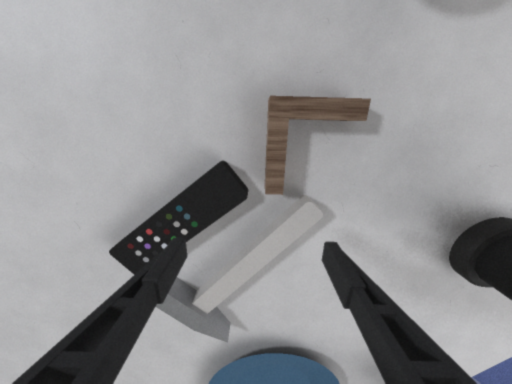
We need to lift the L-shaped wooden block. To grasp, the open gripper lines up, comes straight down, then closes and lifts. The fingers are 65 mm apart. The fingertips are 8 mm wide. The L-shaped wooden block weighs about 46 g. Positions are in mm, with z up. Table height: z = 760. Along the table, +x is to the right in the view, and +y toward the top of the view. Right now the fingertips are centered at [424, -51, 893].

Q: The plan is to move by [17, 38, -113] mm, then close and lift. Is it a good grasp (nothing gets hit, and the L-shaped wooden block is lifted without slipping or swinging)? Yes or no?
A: Yes

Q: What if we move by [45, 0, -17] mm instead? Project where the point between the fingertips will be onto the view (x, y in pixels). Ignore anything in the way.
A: [335, 230]

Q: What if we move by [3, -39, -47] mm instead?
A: [260, 254]

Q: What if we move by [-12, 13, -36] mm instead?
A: [236, 197]

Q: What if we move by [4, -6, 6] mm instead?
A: [263, 267]

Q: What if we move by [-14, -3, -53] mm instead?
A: [236, 208]

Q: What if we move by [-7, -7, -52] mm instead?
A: [245, 214]

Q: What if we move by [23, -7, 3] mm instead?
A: [304, 265]

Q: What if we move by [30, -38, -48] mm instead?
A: [294, 252]
